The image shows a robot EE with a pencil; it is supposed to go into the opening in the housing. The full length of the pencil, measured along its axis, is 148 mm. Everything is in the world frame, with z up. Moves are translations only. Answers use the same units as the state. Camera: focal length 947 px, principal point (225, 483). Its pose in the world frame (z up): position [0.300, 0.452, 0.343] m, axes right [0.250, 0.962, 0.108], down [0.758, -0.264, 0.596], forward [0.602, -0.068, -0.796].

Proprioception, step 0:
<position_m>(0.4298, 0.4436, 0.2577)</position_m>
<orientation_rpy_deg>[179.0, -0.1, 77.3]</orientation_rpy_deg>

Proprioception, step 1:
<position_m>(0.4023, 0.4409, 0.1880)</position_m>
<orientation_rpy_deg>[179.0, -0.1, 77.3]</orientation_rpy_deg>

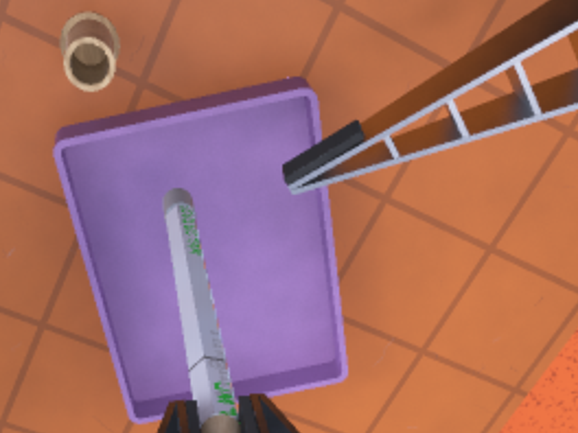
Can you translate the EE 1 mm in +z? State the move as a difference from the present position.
(0.0000, 0.0000, 0.0010)

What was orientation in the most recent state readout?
[179.0, -0.1, 77.3]
